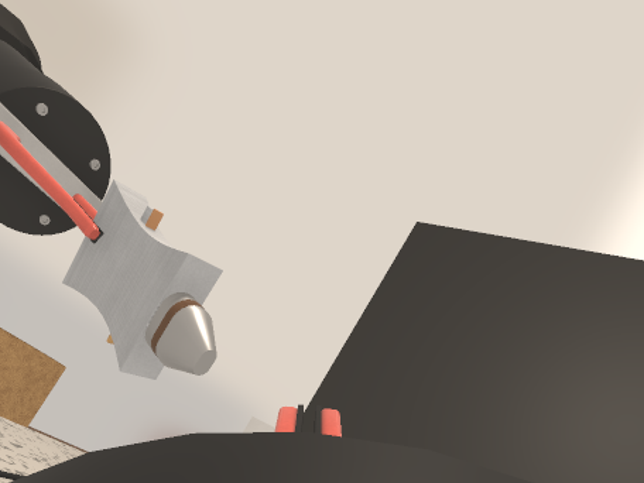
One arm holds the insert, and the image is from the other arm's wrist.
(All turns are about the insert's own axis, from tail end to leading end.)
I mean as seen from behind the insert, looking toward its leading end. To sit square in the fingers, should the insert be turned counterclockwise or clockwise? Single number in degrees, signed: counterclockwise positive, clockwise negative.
17
